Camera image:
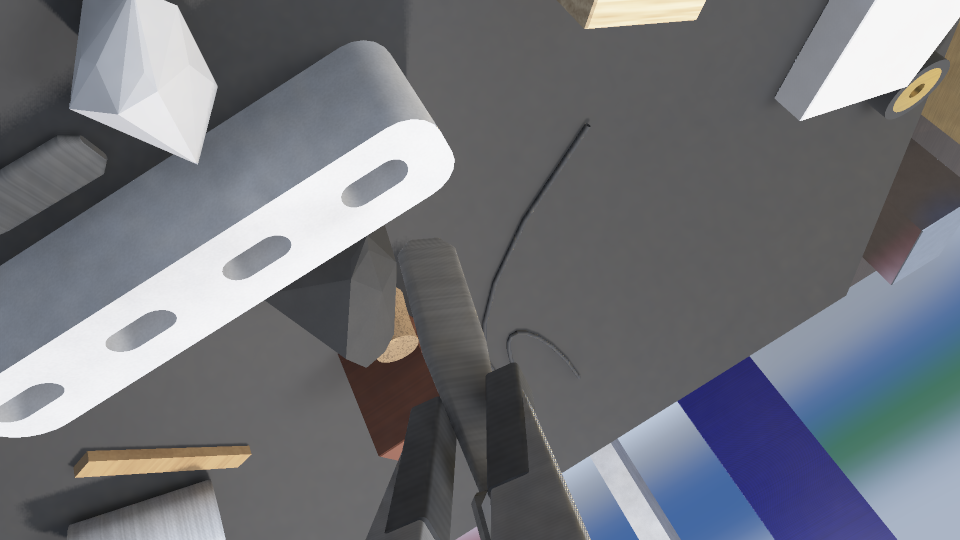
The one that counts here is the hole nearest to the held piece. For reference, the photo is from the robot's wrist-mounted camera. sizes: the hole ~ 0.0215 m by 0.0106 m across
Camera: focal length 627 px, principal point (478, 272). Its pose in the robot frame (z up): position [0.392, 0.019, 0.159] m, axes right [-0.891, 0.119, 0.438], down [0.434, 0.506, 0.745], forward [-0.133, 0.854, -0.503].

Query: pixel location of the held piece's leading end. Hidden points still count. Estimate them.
(423, 242)
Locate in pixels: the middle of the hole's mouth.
(375, 183)
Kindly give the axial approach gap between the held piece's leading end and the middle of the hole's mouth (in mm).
23.8 mm
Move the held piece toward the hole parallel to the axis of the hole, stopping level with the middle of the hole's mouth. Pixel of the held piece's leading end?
(391, 183)
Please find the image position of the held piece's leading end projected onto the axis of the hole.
(406, 243)
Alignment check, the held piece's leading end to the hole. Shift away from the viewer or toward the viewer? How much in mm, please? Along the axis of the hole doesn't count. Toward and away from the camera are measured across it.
toward, 3.1 mm
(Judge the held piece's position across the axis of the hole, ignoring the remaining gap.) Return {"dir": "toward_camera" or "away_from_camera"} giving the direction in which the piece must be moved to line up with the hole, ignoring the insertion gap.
{"dir": "toward_camera"}
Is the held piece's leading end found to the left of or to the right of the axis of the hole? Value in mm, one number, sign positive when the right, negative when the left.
+4.3
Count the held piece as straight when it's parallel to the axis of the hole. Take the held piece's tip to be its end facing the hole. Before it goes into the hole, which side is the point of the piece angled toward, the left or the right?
It's angled toward the right.
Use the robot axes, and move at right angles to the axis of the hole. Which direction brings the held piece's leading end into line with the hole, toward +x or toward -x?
+x
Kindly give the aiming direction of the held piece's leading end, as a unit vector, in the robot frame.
[-0.17, 0.10, -0.98]
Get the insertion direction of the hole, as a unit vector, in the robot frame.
[0.00, 0.00, -1.00]
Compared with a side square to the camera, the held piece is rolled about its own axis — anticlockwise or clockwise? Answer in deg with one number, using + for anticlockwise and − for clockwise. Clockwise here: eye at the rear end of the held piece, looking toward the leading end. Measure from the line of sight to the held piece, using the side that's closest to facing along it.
-16
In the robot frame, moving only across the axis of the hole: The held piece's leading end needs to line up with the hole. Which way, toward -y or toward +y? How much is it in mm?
-y, 2.8 mm
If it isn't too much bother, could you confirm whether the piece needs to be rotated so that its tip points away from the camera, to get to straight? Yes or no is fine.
No
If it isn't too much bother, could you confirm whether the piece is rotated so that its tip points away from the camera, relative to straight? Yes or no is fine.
Yes
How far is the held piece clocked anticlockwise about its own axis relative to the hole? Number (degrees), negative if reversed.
-30
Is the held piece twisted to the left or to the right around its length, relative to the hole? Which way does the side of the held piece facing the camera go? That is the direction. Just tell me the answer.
right
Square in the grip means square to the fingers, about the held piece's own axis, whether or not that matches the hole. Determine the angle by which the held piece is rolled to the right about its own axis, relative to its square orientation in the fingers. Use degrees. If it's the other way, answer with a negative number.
+31
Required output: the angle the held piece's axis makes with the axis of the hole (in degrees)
11 degrees
